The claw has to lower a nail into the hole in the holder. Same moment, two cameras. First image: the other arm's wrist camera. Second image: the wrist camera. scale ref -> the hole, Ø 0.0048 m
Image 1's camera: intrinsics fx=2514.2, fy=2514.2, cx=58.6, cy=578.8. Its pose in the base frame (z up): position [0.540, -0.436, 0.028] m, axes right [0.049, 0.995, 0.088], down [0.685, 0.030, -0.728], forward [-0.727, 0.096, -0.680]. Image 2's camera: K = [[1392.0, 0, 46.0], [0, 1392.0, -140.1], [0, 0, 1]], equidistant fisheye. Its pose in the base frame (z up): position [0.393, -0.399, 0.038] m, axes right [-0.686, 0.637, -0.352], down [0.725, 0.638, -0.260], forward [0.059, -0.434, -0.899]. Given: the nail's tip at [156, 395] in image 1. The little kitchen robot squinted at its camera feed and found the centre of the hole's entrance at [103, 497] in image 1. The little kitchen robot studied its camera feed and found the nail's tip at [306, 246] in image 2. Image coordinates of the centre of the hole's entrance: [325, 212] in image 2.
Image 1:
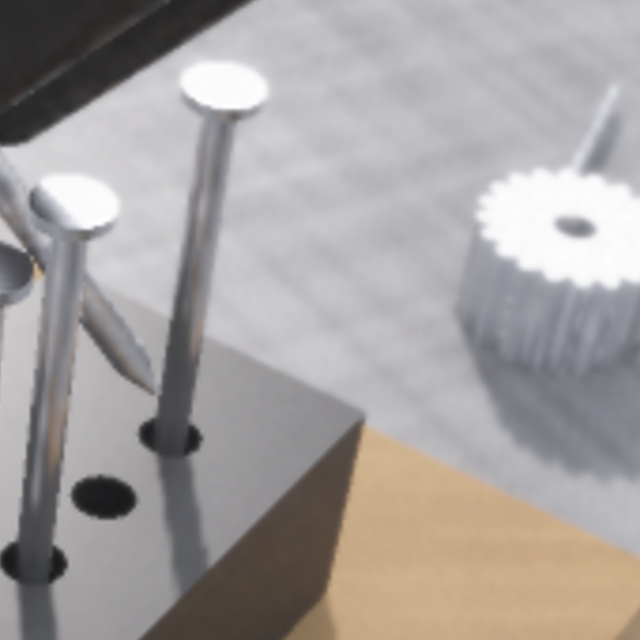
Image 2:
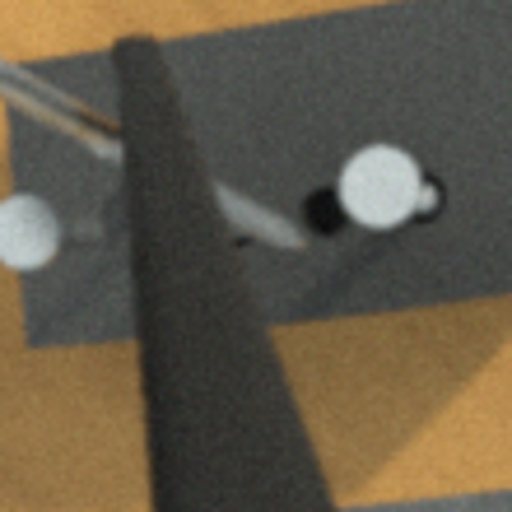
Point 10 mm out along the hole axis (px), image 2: [306, 209]
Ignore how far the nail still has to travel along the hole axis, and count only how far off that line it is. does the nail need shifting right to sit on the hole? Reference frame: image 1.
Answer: no
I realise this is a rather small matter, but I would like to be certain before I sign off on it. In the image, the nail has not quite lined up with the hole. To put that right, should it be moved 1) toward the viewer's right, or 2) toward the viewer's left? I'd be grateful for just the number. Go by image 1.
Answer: 2
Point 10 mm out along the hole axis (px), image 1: [118, 387]
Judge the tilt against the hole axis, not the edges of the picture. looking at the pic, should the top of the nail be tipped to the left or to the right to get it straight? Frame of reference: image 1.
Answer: right
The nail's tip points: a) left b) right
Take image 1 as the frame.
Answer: b
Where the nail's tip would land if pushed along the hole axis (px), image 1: [138, 517]
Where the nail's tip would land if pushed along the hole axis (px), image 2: [327, 245]
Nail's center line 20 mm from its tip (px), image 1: [13, 201]
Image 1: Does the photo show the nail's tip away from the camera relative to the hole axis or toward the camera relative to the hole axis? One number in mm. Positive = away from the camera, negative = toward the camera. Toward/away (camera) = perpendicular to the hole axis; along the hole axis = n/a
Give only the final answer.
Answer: -1.6
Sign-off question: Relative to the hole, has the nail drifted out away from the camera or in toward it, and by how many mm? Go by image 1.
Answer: In toward the camera, 1.6 mm
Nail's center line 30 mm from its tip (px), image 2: [48, 106]
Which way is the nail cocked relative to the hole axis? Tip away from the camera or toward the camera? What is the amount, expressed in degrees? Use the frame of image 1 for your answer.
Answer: Away, 12.6°
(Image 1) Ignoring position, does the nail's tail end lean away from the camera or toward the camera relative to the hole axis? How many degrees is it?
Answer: Toward, 12.6°
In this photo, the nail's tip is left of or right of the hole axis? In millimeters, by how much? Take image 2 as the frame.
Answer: Right, 0.1 mm
